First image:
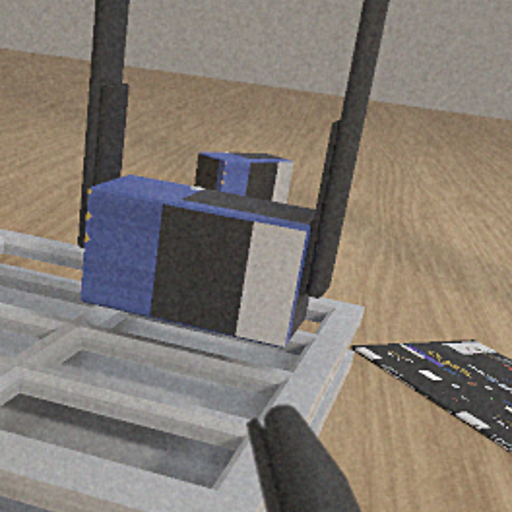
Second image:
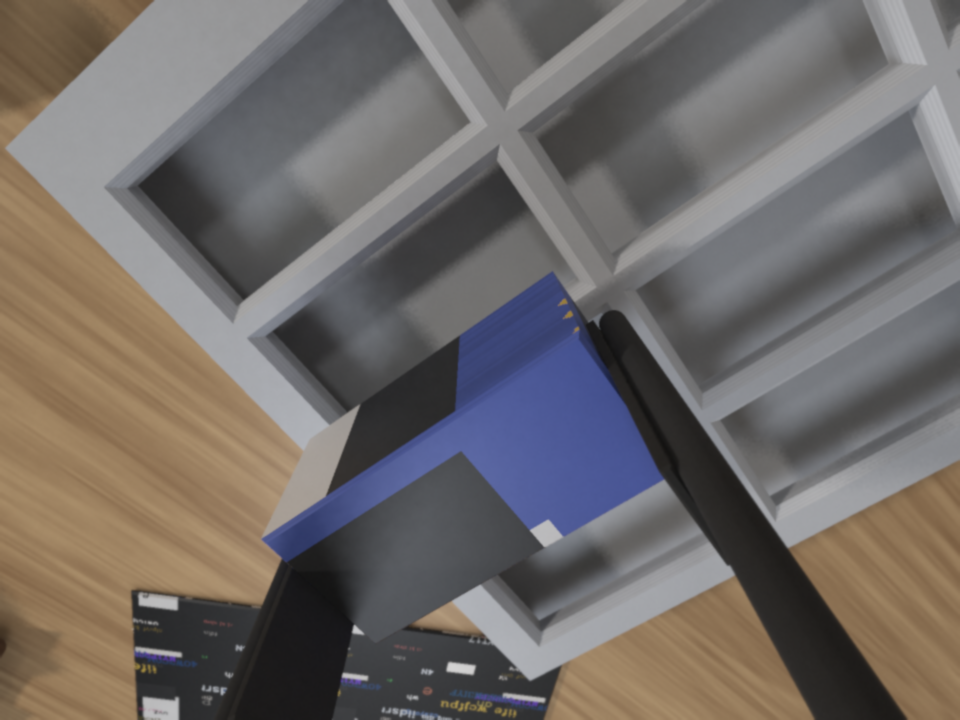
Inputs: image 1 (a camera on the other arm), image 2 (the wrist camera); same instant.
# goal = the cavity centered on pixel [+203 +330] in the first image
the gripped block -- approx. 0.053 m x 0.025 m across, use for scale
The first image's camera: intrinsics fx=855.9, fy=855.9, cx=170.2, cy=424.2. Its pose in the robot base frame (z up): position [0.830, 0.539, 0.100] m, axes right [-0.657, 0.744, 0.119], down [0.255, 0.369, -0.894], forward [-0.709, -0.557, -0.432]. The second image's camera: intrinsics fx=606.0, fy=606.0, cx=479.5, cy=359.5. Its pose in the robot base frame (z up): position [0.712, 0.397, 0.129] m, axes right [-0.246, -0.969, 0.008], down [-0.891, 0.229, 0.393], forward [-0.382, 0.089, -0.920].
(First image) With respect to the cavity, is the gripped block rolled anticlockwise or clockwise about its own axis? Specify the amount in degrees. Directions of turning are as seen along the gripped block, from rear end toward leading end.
0°
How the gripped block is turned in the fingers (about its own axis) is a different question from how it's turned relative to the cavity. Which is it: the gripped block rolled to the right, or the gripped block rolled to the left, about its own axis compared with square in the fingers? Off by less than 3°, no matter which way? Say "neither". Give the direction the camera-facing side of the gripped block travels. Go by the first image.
neither
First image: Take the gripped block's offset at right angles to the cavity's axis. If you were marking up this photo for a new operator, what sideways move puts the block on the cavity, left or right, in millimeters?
Right, 3.0 mm
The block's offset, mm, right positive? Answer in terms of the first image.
-3.0 mm
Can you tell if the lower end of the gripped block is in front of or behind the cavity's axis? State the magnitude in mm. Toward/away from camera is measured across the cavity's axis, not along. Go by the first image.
in front, 16.7 mm
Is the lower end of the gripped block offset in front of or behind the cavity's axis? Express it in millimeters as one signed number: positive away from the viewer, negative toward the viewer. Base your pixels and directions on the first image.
-16.7
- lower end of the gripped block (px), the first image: (194, 312)
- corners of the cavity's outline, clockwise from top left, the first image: (94, 322), (130, 298), (307, 338), (287, 368)
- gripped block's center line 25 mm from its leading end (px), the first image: (208, 214)
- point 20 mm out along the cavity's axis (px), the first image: (213, 260)
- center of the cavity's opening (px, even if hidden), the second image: (523, 441)
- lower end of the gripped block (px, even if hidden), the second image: (467, 409)
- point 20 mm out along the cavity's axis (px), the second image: (531, 500)
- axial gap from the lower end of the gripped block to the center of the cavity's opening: 10.4 mm
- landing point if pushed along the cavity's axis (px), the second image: (468, 385)
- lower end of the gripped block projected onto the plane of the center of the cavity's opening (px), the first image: (189, 349)
